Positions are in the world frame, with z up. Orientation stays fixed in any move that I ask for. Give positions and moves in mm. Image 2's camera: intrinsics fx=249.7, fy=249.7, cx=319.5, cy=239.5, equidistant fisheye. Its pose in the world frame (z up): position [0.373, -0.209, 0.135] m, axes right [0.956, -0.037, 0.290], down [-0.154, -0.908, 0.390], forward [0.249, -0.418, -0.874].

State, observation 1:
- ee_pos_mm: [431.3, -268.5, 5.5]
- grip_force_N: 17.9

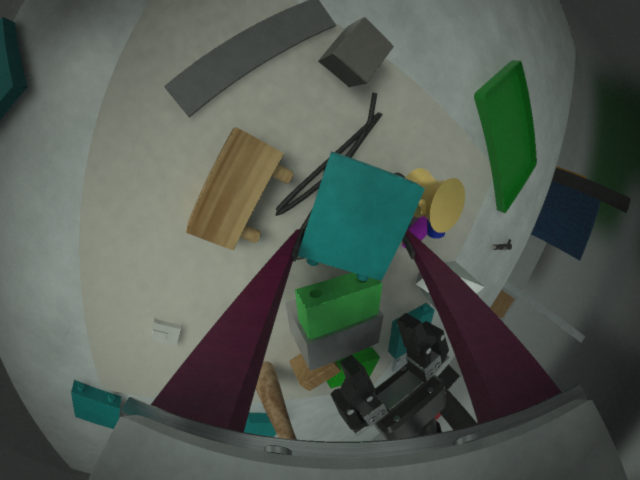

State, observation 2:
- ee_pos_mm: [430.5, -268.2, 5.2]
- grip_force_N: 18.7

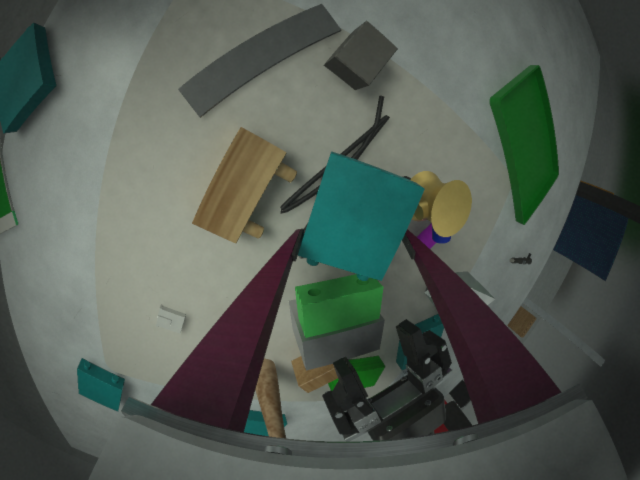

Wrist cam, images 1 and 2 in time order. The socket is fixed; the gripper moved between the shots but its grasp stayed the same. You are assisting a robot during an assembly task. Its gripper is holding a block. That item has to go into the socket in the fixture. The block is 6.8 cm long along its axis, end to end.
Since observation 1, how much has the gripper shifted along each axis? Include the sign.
[-0.8, 0.3, -0.3]

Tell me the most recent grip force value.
18.7 N
